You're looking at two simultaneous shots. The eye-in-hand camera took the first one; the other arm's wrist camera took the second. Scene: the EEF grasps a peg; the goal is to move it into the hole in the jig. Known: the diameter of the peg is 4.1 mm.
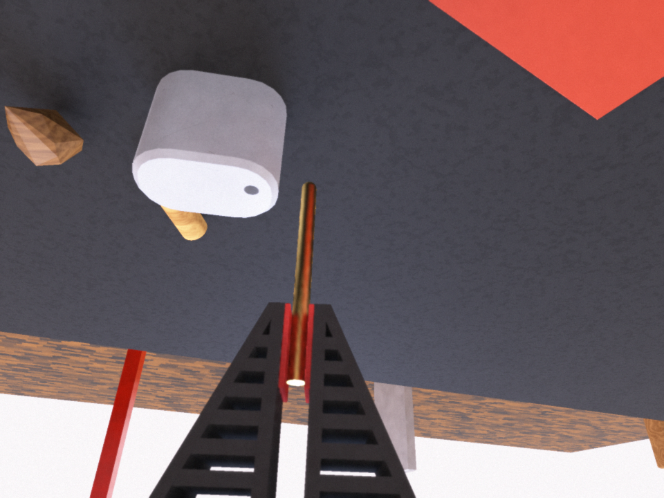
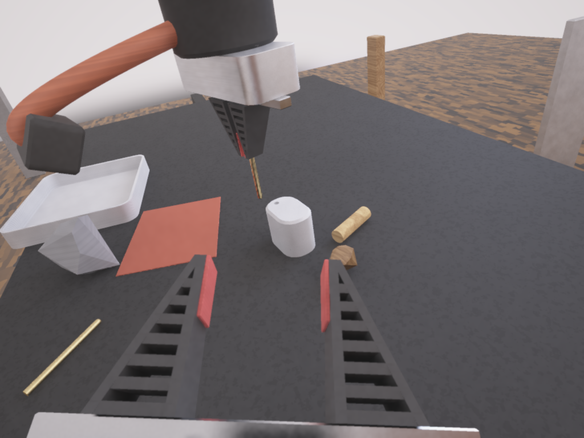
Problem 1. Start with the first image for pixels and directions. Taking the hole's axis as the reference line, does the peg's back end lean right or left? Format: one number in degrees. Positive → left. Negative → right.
0.0

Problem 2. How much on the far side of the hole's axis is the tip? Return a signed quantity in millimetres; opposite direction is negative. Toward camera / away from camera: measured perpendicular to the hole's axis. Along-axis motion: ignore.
-6

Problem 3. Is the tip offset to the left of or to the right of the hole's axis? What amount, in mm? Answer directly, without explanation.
Right, 16 mm

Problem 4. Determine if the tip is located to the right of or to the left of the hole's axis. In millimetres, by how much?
Right, 16 mm
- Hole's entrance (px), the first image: (251, 190)
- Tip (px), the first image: (309, 183)
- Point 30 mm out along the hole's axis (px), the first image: (237, 283)
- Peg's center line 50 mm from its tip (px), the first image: (297, 356)
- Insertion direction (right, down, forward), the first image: [0.03, -0.85, 0.52]
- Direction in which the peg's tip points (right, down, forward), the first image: [0.03, -0.85, 0.52]
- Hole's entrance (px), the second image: (276, 203)
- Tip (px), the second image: (260, 198)
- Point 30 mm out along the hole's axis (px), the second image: (270, 169)
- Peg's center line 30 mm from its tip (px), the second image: (253, 165)
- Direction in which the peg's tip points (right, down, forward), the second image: [0.14, 0.83, 0.54]
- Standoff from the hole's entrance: 0 mm
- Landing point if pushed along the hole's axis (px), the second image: (260, 198)
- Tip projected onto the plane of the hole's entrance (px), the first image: (309, 183)

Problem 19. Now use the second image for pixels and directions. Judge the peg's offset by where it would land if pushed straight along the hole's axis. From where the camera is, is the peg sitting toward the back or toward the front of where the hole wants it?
back

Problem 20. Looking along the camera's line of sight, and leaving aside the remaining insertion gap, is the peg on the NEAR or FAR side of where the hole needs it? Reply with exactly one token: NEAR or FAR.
FAR
